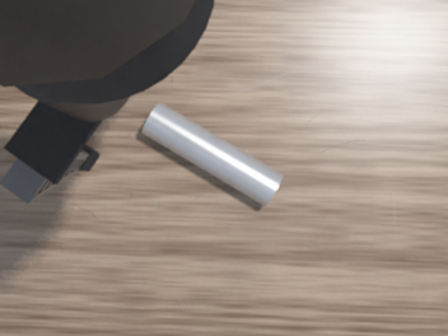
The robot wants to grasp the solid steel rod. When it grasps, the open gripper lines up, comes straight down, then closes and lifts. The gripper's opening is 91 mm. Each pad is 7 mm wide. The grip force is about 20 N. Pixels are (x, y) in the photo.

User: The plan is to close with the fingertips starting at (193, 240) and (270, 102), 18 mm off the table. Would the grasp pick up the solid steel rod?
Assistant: No
